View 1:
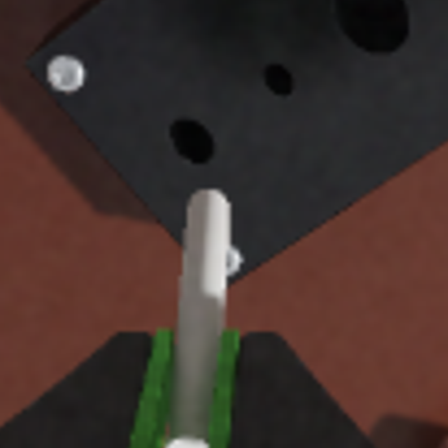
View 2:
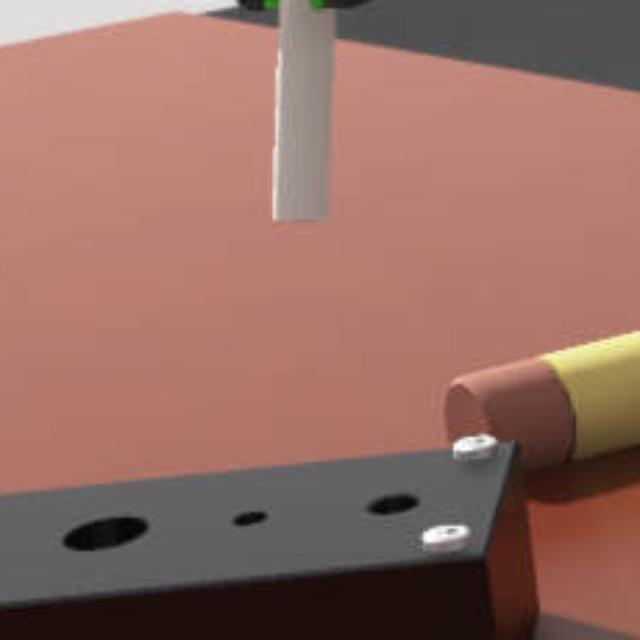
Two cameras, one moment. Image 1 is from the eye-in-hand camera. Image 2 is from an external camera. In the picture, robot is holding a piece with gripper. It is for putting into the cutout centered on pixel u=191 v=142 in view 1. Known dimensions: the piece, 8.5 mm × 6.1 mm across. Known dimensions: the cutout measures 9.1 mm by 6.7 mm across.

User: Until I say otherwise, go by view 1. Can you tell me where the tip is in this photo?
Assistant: (208,211)
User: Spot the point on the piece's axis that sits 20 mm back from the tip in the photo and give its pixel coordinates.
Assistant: (201,302)
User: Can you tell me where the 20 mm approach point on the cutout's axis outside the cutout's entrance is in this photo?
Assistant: (178,183)
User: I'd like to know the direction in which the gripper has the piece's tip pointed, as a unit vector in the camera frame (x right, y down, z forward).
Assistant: [0.00, -0.71, 0.71]
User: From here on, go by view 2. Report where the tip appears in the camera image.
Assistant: (300,220)
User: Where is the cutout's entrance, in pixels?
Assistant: (394,503)
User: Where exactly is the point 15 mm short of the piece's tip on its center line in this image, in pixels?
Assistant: (304,107)
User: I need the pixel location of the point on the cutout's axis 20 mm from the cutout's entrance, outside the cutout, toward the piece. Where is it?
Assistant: (375,360)
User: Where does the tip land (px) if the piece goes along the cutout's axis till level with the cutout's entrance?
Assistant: (338,506)
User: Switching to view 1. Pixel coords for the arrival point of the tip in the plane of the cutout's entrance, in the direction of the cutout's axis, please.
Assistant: (230,124)
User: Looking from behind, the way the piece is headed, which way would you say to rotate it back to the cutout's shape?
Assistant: Counterclockwise.
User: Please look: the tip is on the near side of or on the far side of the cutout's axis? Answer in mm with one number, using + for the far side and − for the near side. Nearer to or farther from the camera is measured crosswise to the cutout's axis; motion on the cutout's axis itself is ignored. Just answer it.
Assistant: -5.3
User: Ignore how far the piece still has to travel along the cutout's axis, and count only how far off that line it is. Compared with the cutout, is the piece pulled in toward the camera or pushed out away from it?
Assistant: Pulled in
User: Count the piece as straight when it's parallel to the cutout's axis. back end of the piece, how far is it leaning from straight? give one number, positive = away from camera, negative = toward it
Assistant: +14.2°
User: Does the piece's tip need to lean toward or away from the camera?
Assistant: It needs to lean away from the camera.
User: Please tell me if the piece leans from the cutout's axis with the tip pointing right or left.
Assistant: left
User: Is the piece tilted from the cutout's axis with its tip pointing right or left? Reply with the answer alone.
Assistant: left
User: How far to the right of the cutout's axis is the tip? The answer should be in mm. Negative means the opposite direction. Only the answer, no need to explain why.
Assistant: 5.6
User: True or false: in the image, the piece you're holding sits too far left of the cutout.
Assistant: False
